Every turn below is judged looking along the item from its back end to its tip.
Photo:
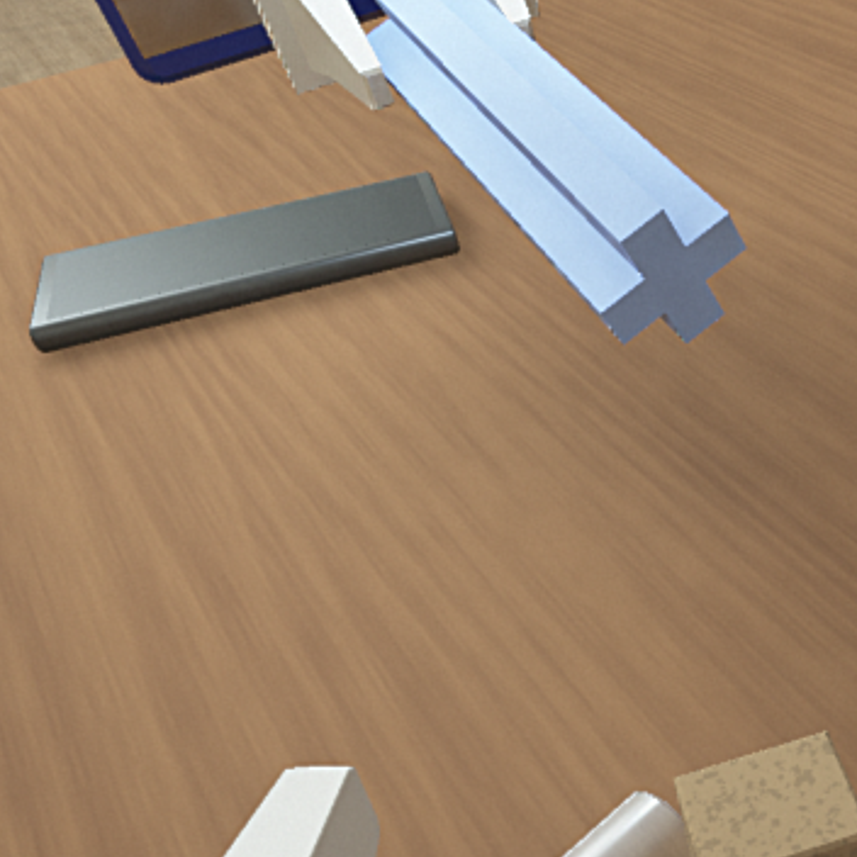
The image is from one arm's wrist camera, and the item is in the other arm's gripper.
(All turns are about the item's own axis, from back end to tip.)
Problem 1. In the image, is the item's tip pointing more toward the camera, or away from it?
toward

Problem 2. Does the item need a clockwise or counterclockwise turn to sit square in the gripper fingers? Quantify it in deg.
counterclockwise, 16 degrees

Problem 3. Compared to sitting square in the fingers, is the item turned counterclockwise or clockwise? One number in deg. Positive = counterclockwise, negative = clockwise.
-16
